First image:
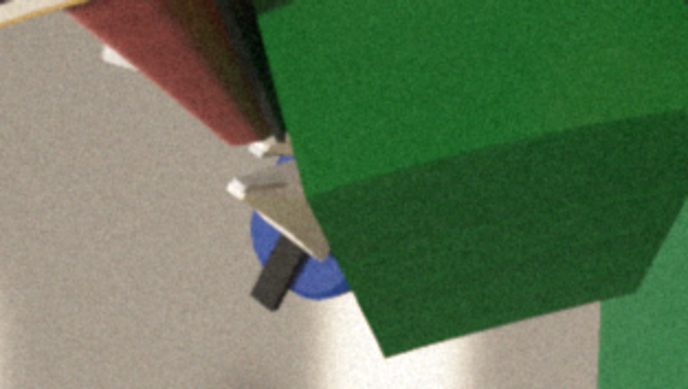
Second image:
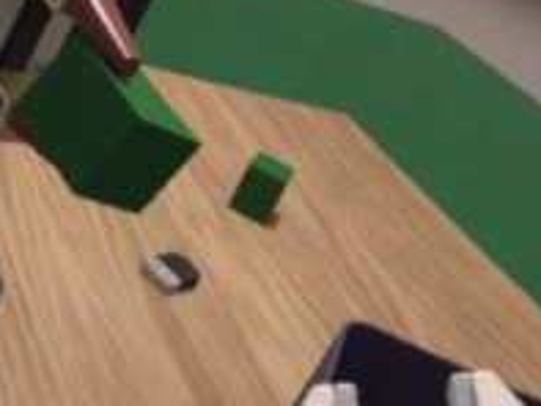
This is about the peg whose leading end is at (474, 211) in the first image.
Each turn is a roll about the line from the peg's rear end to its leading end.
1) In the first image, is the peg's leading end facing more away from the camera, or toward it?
Away
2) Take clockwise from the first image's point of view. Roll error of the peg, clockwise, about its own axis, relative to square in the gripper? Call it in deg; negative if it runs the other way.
-15.2
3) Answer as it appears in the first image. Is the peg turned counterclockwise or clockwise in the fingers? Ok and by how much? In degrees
15.2° counterclockwise
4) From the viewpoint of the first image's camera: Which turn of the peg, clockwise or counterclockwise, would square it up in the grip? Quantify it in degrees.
15.2° clockwise
